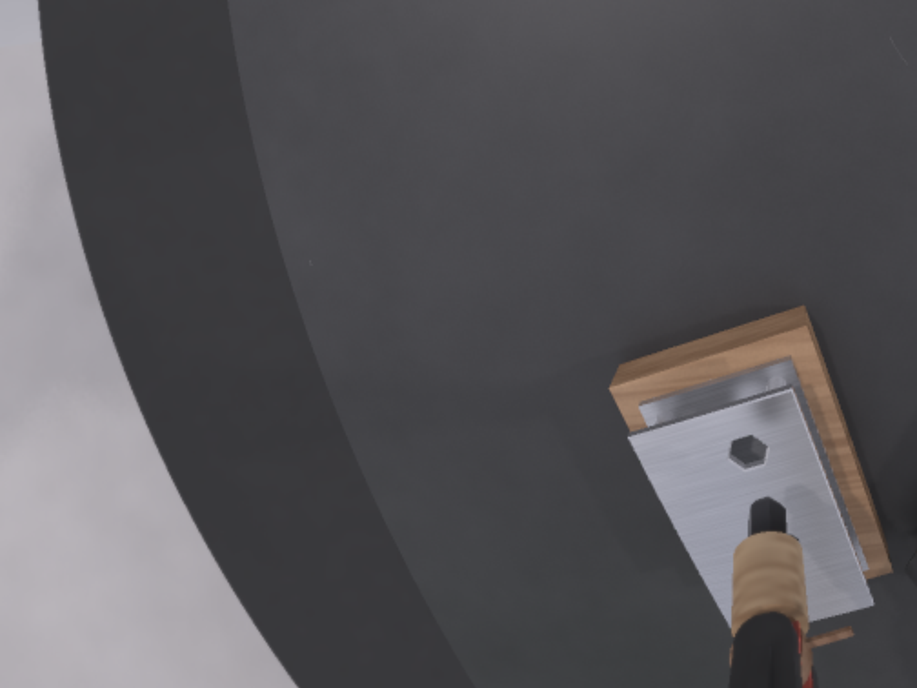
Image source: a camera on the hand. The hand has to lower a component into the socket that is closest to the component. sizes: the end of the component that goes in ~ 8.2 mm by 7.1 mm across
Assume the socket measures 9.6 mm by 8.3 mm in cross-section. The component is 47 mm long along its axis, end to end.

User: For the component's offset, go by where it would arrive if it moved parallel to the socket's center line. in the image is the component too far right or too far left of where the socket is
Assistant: too far right
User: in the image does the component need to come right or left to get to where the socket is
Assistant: left
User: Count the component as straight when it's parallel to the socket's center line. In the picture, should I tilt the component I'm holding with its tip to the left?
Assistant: No
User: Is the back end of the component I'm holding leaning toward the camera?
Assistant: No.
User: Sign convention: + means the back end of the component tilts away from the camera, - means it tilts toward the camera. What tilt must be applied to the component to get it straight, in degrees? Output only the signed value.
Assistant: -2
